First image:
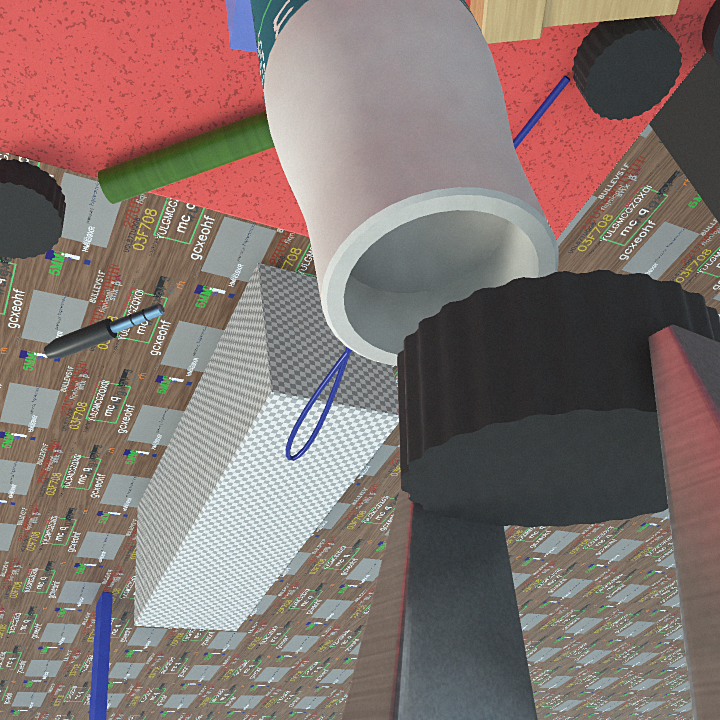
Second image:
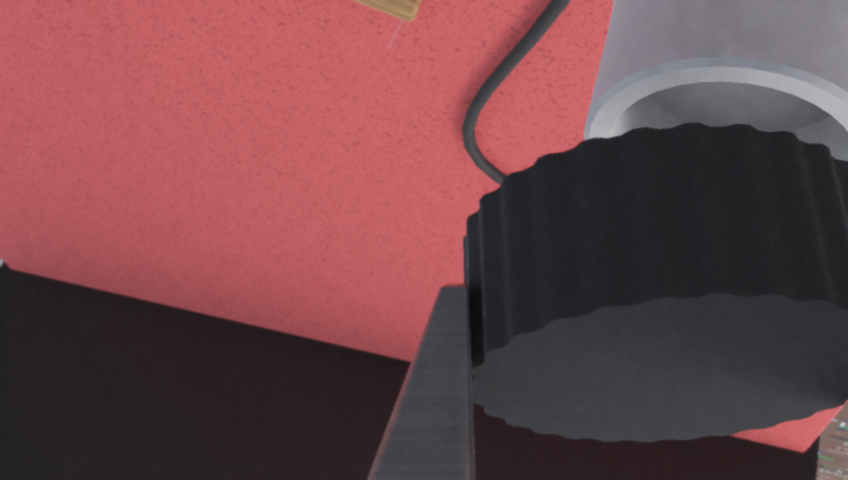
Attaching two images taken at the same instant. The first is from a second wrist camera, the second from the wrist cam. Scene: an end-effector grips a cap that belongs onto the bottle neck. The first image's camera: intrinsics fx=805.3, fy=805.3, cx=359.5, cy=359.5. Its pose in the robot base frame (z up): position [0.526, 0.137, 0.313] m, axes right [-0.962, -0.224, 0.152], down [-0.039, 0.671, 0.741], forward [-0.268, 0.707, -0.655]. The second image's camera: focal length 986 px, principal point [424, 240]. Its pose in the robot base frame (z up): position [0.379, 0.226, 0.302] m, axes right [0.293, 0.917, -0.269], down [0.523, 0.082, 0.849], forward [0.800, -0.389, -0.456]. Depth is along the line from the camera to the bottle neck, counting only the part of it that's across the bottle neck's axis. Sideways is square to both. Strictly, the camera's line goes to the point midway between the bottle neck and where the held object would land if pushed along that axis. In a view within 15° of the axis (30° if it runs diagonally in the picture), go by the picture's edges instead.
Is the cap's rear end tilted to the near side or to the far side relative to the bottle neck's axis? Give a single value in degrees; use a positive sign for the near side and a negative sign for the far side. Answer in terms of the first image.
-10
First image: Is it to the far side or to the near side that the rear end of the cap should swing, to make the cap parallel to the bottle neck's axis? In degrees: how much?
Near side, 10°
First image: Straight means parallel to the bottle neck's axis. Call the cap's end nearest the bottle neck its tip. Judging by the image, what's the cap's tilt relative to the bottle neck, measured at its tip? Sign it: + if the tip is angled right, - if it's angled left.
13°
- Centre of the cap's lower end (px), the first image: [553, 358]
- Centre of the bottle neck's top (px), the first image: [441, 290]
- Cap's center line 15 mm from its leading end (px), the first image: [567, 464]
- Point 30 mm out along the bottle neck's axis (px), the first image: [494, 455]
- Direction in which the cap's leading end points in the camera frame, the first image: [0.00, -0.88, 0.47]
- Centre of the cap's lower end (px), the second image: [656, 233]
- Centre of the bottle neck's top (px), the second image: [728, 159]
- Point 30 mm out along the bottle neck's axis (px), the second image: [693, 383]
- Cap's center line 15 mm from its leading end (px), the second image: [674, 364]
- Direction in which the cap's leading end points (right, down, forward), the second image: [0.00, -0.88, 0.47]
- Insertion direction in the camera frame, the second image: [0.27, -0.85, 0.46]
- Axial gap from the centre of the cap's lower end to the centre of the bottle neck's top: 17.7 mm
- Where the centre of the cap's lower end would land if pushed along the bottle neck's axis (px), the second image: [681, 105]
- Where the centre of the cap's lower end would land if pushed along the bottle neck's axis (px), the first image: [516, 270]
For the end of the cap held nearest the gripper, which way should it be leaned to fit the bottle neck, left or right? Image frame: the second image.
left
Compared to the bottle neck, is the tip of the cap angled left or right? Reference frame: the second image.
Left.
